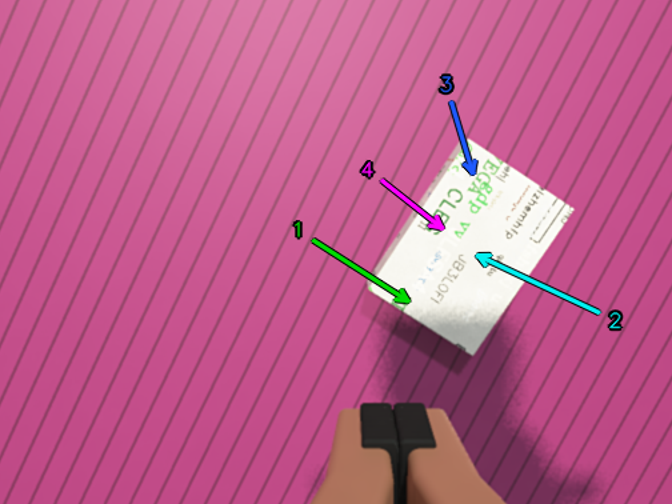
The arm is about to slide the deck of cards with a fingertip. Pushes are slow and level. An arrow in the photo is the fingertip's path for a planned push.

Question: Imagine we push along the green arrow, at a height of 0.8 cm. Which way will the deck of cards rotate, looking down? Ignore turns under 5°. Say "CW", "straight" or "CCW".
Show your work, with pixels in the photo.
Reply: The push goes from (313, 240) to (407, 300).
In the photo, it goes mostly right.
The center of mass is at (466, 246).
The push's line passes below the center of mass.
Pushing right, below the center of mass, turns it counterclockwise.
Answer: CCW
